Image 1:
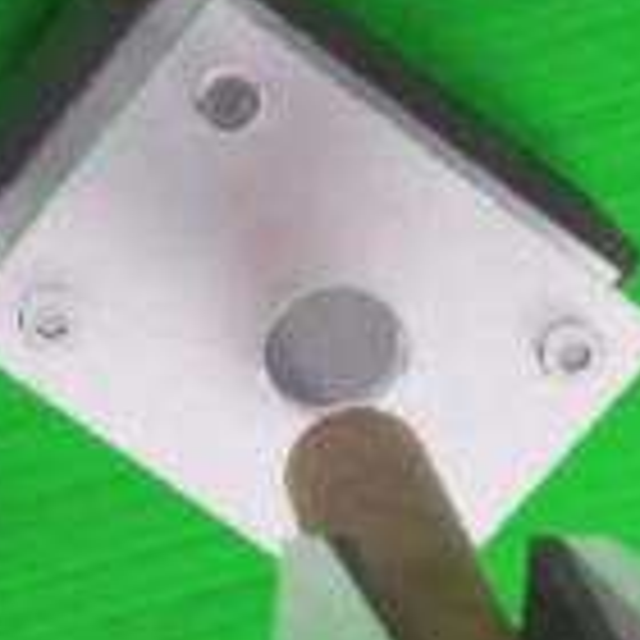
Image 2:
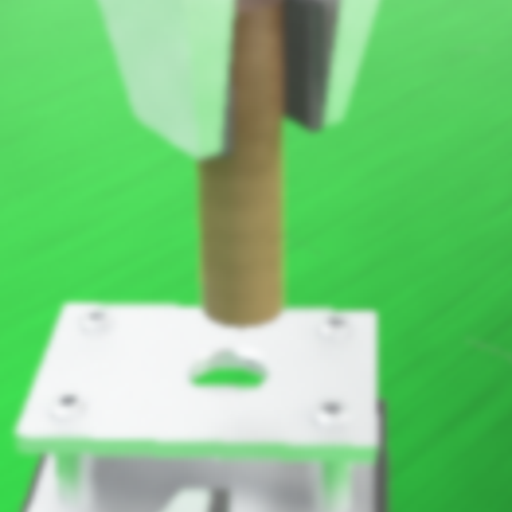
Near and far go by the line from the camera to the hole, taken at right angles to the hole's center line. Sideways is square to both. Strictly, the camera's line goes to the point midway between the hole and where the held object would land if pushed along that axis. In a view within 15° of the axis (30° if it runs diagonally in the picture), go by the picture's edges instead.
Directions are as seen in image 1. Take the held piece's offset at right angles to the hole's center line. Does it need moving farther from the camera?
No.
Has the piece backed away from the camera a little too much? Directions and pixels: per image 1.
Yes
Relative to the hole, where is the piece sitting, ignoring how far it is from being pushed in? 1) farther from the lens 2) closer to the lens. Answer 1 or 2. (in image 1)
1
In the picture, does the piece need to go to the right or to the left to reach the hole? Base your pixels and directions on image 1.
It needs to go to the right.
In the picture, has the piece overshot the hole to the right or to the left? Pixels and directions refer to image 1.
It has overshot to the left.
